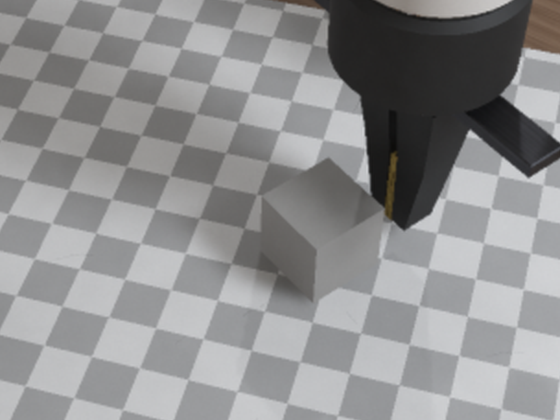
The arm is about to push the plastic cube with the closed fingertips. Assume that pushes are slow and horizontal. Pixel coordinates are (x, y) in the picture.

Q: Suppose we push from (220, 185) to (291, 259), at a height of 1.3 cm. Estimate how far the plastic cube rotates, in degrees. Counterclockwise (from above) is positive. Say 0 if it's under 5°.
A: 55
